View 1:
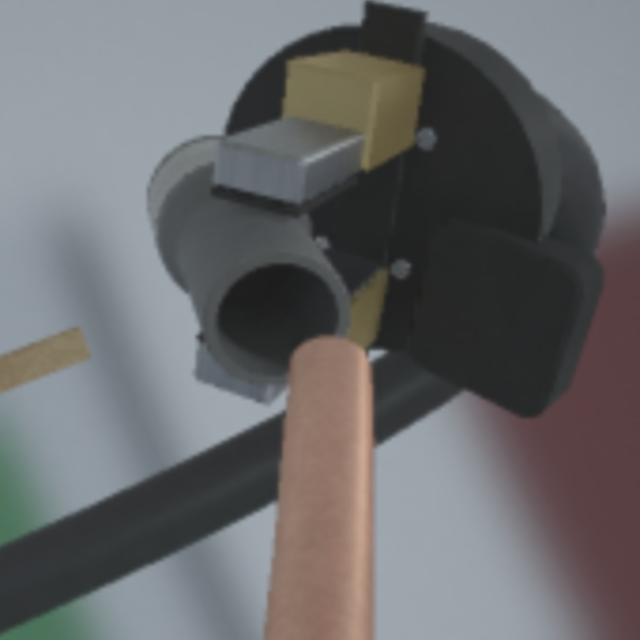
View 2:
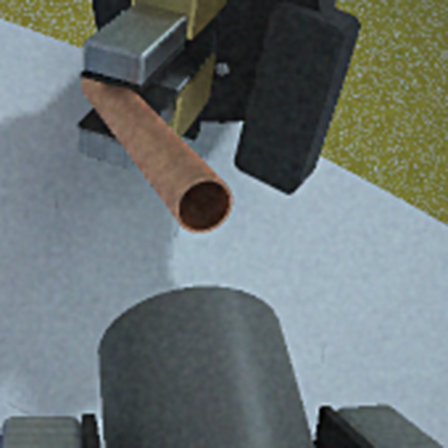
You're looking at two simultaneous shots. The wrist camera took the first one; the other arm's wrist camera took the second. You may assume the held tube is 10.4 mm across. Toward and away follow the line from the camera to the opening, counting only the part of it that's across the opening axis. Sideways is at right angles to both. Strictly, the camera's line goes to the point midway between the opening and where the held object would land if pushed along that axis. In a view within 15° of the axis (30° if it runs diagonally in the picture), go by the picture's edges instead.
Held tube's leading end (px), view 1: [330, 371]
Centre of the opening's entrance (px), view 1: [278, 321]
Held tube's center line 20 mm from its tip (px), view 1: [327, 477]
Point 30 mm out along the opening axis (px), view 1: [325, 420]
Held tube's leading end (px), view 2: [204, 206]
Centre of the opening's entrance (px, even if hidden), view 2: [190, 347]
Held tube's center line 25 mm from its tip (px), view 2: [159, 152]
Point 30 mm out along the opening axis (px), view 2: [161, 201]
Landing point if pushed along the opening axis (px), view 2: [241, 349]
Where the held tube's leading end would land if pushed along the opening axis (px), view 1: [279, 278]
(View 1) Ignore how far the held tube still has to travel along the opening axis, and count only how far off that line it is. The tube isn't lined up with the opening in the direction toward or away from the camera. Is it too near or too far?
Too near
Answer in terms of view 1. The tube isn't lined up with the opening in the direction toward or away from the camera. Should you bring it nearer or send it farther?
Farther
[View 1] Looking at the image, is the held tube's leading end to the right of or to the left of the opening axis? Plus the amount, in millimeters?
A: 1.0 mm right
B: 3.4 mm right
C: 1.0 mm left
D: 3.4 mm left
B
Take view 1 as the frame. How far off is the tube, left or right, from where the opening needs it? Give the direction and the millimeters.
3.4 mm right
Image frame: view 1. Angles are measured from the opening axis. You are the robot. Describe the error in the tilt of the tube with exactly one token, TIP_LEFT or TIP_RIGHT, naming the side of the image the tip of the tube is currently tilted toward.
TIP_RIGHT
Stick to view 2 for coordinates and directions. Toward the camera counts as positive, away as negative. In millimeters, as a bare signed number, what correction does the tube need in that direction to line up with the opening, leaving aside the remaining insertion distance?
3.1
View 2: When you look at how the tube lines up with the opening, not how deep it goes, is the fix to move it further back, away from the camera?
No
